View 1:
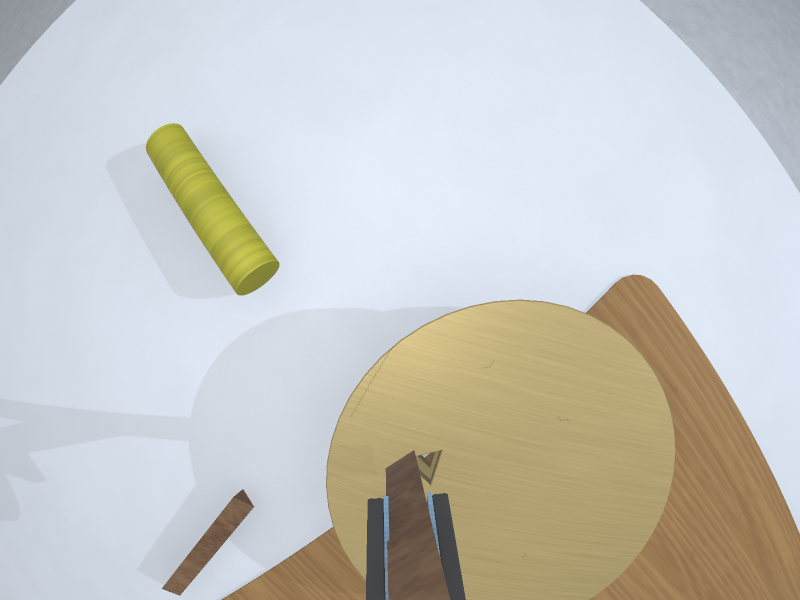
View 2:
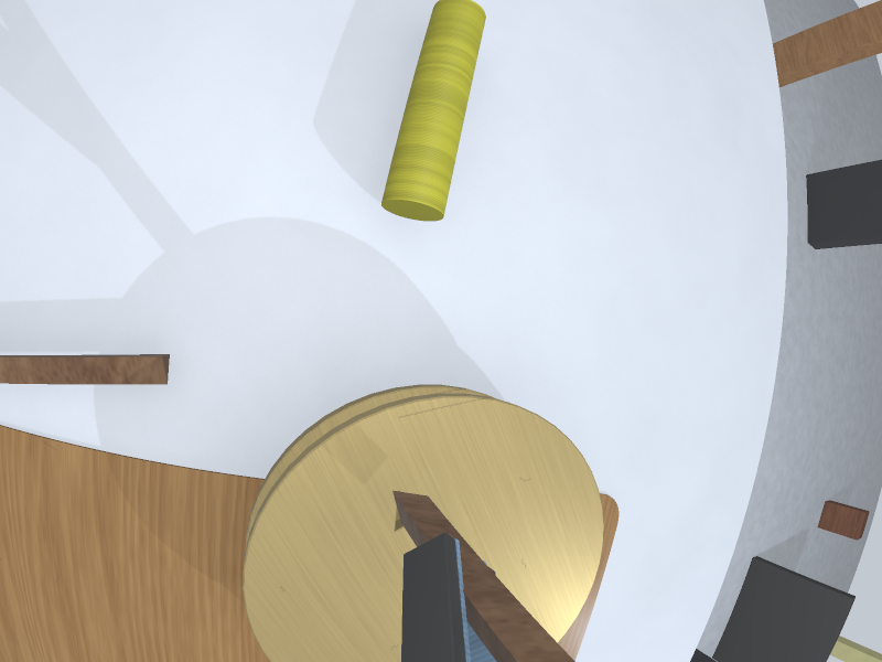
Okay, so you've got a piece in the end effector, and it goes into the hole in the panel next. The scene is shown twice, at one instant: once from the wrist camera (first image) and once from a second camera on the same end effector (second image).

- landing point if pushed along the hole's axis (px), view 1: (406, 460)
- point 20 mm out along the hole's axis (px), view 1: (425, 491)
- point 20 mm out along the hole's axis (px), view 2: (435, 546)
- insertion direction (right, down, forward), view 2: [-0.34, -0.03, 0.94]
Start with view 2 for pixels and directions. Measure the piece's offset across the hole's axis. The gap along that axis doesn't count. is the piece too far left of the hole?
yes
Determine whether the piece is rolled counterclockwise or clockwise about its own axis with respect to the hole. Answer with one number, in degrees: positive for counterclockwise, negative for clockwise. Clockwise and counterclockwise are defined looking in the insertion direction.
20
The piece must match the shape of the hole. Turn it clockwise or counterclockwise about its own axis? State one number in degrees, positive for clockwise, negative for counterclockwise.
20
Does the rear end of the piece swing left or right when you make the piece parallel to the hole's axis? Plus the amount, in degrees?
left, 2 degrees
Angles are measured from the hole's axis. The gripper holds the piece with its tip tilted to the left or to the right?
The tip is tilted to the left.
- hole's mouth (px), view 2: (409, 511)
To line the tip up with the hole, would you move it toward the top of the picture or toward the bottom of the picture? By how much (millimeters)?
down, 5.0 mm
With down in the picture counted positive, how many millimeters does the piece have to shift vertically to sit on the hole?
5.0 mm
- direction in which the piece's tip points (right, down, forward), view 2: [-0.37, -0.12, 0.92]
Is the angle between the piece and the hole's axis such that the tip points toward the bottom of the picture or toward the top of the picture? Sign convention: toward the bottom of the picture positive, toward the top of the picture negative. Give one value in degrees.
-5
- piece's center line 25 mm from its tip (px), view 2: (448, 559)
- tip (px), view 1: (405, 466)
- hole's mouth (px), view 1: (425, 465)
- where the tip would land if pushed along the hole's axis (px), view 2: (400, 494)
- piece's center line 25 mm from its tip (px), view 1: (411, 506)
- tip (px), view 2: (407, 503)
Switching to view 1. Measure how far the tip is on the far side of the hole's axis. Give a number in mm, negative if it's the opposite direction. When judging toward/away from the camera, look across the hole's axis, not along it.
-1.3
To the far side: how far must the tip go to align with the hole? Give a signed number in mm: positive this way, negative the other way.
1.3
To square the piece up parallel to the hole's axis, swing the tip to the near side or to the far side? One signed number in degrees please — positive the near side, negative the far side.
-1
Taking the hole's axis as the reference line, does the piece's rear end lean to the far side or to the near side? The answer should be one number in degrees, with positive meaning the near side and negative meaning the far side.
-1
